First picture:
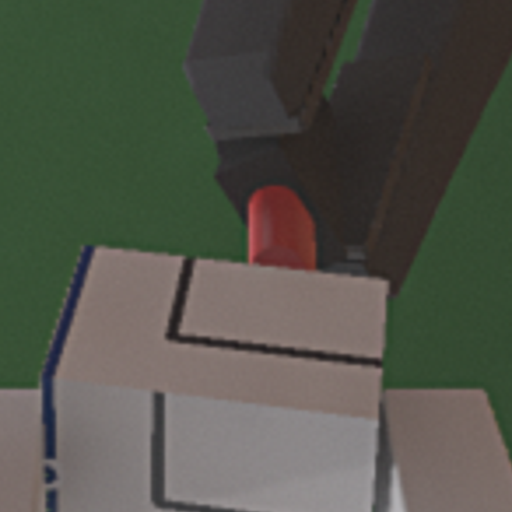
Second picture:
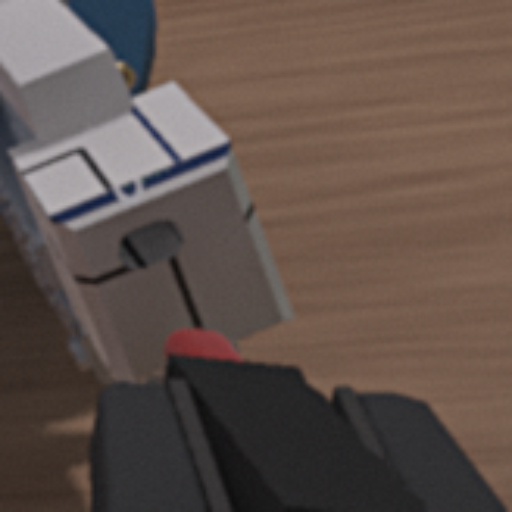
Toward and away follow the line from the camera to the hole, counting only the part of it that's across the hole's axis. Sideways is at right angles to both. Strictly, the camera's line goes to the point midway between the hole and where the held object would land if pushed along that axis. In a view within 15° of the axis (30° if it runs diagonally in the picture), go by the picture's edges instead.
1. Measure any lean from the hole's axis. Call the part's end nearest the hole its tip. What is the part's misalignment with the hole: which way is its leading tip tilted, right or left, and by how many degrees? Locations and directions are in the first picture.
Right, 7 degrees
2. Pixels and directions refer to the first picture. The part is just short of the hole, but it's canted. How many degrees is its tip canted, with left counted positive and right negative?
-7°
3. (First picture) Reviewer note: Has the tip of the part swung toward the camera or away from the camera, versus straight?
The tip has swung 2° toward the camera.
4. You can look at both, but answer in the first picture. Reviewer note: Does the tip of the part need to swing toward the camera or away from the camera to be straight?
The tip needs to swing 2° away from the camera.
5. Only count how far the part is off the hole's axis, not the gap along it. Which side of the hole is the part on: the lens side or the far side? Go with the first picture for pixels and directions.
the lens side
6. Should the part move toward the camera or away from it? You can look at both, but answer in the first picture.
away
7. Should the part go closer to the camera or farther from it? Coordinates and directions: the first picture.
Farther
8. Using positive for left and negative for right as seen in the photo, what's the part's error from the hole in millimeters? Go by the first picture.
-8 mm
